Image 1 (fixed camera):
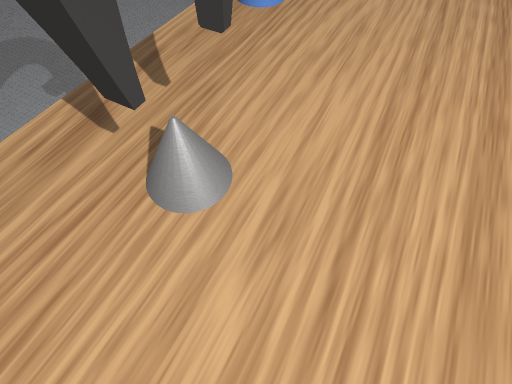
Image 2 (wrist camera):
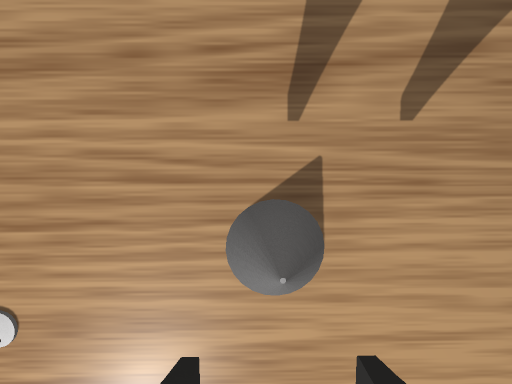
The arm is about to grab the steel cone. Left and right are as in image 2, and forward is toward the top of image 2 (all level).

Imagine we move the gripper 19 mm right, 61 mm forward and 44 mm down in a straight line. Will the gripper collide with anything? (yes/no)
no
